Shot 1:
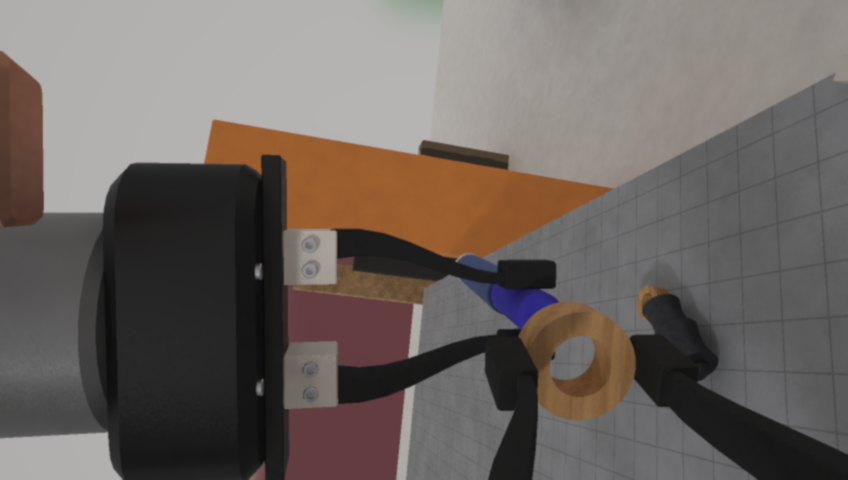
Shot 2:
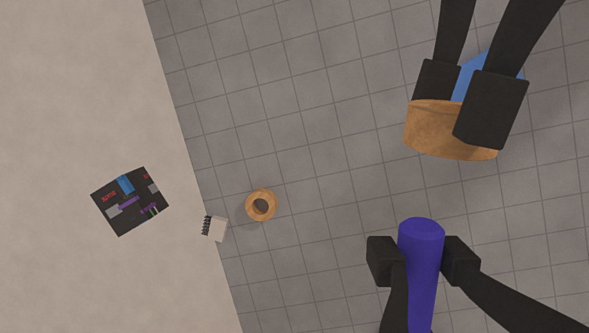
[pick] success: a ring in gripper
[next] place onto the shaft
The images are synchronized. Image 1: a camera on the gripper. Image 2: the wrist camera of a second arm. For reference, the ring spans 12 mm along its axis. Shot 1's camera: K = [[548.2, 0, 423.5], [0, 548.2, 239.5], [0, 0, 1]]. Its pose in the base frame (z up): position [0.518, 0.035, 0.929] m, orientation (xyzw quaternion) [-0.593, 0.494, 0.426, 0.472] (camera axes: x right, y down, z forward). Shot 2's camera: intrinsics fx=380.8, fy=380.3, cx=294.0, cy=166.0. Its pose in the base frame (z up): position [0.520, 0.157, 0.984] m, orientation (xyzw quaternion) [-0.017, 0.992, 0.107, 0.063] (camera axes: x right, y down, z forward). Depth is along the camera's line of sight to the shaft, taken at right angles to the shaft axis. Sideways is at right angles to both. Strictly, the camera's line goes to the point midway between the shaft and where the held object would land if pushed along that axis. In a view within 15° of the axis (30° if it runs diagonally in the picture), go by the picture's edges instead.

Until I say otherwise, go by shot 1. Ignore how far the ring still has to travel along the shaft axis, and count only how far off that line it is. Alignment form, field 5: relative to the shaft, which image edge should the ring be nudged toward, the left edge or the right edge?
Right edge
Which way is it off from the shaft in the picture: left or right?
Left
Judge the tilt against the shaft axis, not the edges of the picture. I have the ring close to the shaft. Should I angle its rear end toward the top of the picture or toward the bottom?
Top
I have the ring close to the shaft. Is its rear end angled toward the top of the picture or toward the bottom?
Bottom
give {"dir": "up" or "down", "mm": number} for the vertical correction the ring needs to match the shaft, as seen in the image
{"dir": "up", "mm": 5}
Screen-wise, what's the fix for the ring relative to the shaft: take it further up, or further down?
Take it further up on the screen.
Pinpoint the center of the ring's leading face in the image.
(566, 351)
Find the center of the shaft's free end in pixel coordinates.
(541, 316)
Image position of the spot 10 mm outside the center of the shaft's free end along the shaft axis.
(550, 322)
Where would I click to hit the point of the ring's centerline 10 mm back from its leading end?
(577, 363)
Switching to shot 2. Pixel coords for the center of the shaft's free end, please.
(422, 224)
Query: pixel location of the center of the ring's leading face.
(447, 146)
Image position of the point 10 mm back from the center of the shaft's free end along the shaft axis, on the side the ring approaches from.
(425, 198)
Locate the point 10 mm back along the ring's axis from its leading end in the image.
(454, 116)
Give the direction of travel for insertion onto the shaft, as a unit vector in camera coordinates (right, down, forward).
[-0.01, 0.95, 0.32]
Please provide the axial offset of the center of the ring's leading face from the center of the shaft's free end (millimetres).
29 mm
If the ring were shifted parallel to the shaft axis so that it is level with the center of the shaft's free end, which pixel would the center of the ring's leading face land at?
(436, 226)
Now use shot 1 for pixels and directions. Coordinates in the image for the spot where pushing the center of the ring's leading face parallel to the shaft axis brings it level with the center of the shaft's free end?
(537, 329)
